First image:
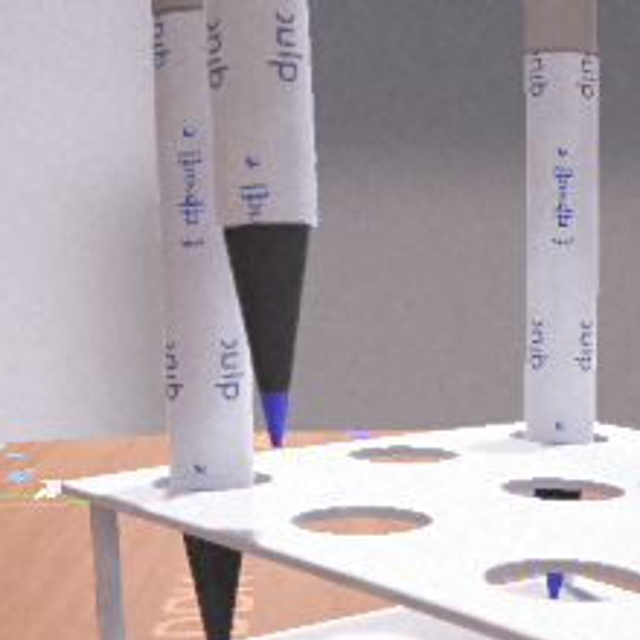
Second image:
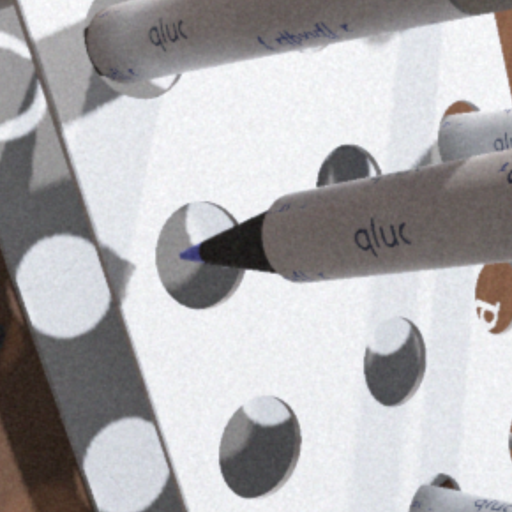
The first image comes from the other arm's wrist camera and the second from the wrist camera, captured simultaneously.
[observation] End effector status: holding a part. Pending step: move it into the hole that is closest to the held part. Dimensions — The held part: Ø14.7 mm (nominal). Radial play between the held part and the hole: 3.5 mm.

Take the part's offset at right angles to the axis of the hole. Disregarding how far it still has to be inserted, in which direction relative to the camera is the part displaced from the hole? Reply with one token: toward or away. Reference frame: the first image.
toward
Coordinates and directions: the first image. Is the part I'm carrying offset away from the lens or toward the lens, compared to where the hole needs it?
It's offset toward the lens.
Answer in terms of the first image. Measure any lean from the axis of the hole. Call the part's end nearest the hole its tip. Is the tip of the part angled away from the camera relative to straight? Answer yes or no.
no
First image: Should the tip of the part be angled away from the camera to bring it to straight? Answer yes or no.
yes
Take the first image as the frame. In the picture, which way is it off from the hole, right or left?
left
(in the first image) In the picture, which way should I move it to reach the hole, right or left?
right
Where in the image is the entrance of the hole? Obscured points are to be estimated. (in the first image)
(361, 519)
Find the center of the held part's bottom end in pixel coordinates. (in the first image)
(276, 447)
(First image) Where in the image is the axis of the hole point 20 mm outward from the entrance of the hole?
(359, 386)
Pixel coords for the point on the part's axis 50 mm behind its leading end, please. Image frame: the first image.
(260, 106)
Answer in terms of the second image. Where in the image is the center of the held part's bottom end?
(182, 255)
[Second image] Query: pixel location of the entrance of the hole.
(203, 255)
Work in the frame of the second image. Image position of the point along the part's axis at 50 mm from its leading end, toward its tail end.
(377, 226)
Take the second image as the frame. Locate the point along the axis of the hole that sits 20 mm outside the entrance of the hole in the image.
(267, 256)
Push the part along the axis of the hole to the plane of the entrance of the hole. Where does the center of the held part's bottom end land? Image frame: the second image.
(147, 255)
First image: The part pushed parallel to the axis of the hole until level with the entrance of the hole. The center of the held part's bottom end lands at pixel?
(278, 525)
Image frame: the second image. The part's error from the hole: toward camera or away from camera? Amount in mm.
Toward camera, 13 mm.
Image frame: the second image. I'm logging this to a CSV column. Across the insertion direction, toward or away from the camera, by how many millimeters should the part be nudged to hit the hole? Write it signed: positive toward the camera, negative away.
-13
